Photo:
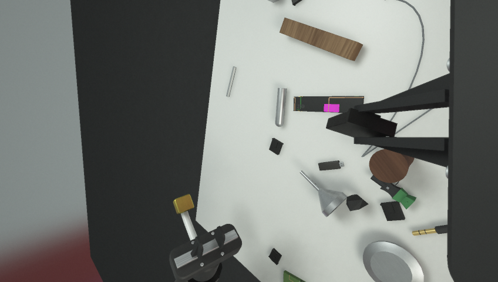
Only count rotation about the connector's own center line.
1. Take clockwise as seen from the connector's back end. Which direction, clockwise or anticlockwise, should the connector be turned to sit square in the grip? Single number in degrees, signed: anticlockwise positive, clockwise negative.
18.0
